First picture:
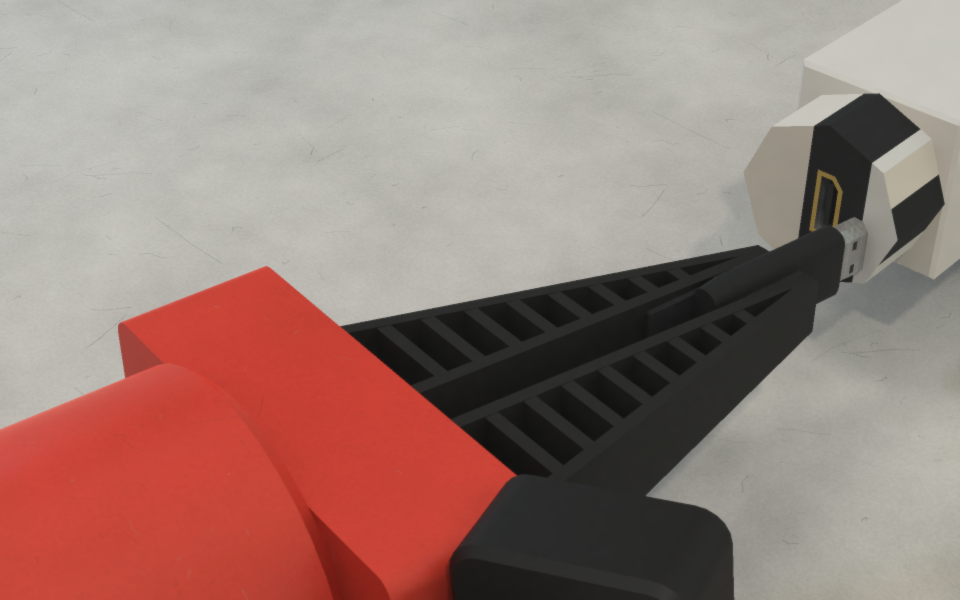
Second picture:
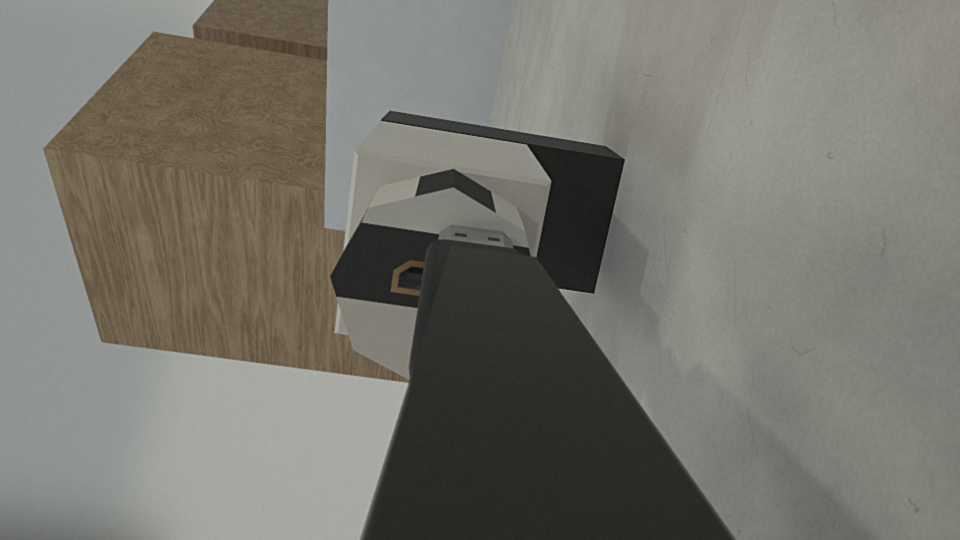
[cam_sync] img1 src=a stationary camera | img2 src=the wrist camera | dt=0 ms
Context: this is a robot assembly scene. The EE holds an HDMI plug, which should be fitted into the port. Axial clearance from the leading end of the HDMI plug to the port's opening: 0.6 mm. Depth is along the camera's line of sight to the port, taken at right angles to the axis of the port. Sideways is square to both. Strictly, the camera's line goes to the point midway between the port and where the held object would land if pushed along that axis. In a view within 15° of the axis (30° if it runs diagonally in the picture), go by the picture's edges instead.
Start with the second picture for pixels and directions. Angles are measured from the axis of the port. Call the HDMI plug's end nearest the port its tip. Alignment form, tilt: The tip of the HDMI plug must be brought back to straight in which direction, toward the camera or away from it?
The tip must be brought back 10° away from the camera.
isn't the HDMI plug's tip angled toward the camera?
yes
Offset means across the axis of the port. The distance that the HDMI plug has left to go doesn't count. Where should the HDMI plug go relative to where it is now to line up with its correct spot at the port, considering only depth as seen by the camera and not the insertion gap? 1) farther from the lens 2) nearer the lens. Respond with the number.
1
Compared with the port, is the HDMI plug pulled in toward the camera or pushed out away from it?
Pulled in
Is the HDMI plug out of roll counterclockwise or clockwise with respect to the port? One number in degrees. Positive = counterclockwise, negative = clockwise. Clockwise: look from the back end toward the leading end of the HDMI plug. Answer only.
1
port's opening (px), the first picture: [826, 205]
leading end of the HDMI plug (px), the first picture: [858, 246]
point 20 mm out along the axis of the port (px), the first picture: [776, 241]
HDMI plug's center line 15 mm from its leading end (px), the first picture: [812, 269]
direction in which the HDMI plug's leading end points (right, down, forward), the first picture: [0.80, -0.34, 0.50]
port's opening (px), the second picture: [434, 281]
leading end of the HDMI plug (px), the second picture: [475, 238]
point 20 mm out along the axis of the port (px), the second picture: [431, 320]
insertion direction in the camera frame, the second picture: [-0.03, -0.31, 0.95]
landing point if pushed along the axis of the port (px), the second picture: [475, 237]
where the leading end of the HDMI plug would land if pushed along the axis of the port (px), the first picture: [859, 245]
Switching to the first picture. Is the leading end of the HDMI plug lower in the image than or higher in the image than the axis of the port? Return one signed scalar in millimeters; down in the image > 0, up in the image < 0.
11.8
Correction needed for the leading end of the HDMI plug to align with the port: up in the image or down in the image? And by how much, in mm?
up, 11.8 mm
